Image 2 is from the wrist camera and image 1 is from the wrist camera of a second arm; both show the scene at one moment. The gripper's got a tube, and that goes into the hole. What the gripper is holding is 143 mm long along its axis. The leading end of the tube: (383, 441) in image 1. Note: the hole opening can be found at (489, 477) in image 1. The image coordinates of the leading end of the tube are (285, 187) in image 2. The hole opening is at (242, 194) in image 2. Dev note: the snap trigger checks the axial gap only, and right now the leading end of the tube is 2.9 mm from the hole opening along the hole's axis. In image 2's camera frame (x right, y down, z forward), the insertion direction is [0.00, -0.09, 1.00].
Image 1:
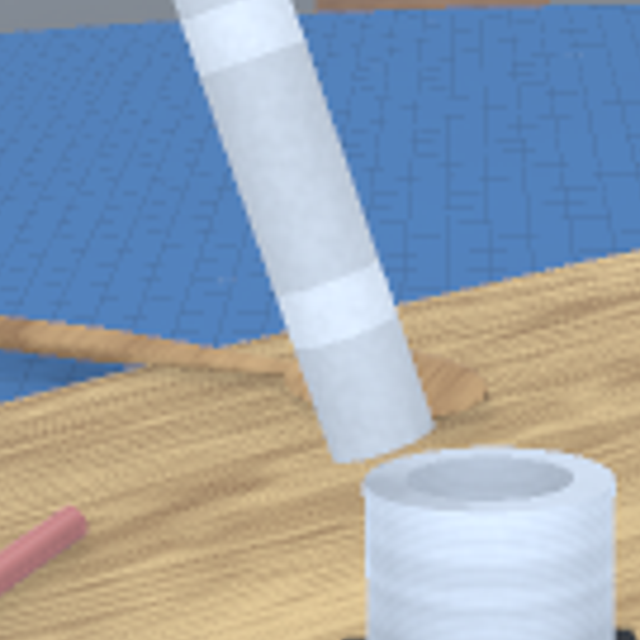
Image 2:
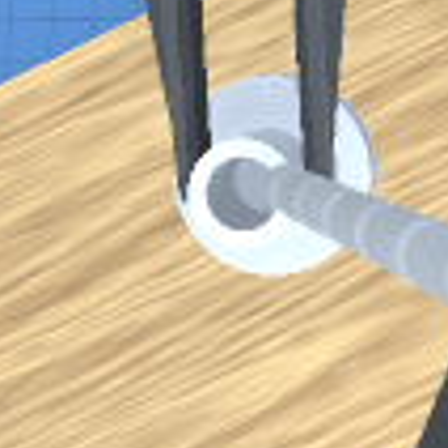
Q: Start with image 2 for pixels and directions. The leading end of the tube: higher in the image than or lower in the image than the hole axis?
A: higher
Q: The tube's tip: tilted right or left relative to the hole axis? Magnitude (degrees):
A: left, 17°
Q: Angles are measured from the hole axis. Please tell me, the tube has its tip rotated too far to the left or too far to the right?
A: Too far to the left.
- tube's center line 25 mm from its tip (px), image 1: (261, 84)
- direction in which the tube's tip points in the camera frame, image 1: [0.31, 0.90, 0.30]
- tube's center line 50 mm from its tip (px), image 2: (357, 221)
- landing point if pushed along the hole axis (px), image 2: (287, 186)
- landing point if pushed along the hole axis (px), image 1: (384, 483)
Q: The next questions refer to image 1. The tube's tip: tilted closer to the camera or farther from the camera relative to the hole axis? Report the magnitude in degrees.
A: 0°
